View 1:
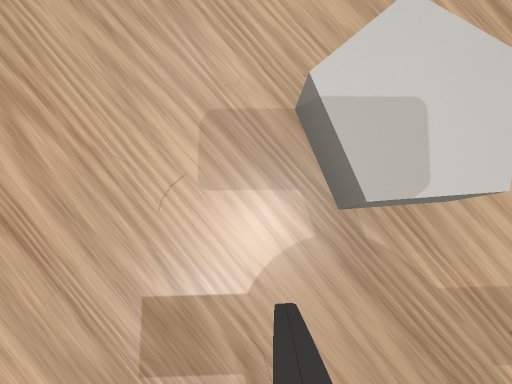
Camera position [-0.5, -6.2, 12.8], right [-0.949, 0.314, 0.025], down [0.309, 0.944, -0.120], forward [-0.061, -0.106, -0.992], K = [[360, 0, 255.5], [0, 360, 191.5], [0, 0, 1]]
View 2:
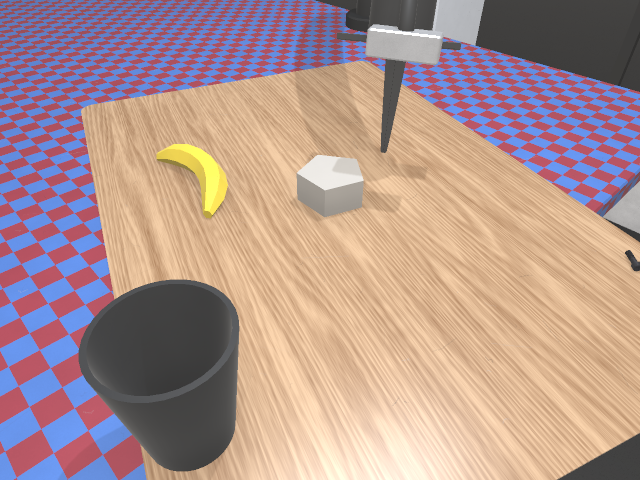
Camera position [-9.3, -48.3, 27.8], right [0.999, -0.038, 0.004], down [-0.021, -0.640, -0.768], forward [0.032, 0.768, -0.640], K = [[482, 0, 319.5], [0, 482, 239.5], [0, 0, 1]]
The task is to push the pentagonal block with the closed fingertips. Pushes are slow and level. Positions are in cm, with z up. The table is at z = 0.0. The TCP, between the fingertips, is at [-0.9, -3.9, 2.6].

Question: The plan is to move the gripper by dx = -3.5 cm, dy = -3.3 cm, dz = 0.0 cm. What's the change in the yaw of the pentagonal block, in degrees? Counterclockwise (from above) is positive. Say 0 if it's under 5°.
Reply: 0

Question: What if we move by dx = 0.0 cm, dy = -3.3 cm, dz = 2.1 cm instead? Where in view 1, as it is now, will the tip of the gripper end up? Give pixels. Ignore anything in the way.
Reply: [247, 186]
